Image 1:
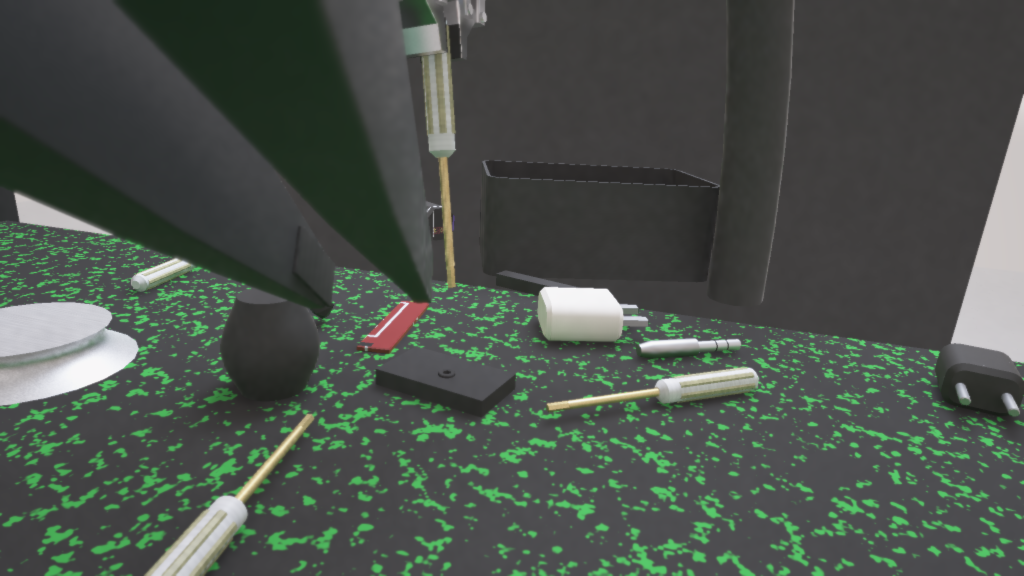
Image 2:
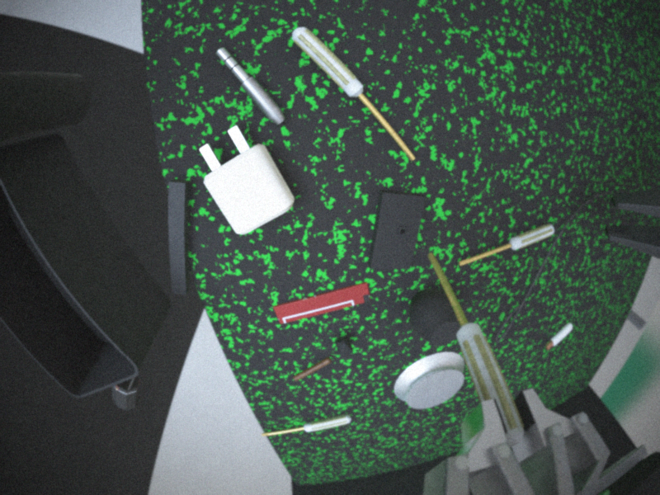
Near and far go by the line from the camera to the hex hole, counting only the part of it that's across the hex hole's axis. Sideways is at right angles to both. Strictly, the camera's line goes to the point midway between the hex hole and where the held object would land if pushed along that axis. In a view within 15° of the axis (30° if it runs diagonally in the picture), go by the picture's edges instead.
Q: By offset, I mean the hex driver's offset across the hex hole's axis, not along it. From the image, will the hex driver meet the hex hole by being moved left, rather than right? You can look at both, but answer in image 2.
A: Yes
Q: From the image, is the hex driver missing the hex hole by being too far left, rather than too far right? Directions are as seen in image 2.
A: No
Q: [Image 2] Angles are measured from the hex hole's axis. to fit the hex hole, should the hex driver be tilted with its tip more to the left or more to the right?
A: left
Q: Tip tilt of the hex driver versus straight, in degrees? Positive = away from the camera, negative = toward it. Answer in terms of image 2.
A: -2°
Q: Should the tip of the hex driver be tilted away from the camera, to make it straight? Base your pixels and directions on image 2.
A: Yes
